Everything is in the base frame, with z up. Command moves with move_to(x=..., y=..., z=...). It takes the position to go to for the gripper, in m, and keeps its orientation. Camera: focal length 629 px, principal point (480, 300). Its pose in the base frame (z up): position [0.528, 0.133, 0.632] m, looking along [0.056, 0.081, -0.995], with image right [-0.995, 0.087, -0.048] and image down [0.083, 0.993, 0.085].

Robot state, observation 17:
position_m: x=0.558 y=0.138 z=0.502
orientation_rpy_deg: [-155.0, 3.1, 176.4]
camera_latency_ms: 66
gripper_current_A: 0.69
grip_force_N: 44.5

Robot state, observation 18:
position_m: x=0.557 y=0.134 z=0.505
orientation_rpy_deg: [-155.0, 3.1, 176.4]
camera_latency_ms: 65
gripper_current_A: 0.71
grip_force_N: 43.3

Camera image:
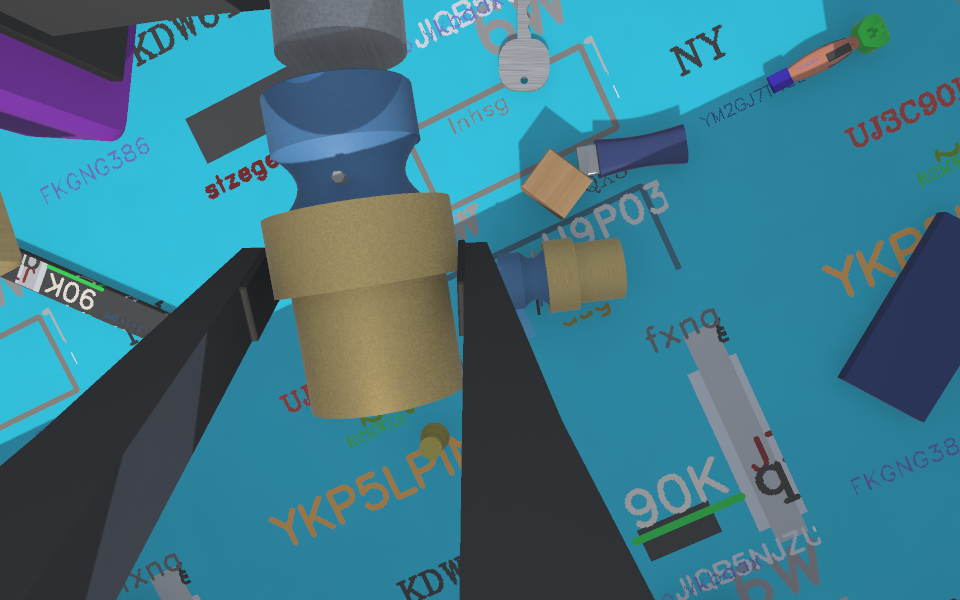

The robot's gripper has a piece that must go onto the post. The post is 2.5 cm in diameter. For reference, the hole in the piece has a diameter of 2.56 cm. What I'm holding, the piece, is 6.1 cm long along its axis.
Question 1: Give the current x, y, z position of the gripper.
x=0.557 y=0.134 z=0.505
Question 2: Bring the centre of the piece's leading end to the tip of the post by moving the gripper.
move_to(x=0.555, y=0.127, z=0.507)
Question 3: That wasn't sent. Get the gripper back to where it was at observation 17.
move_to(x=0.558, y=0.138, z=0.502)
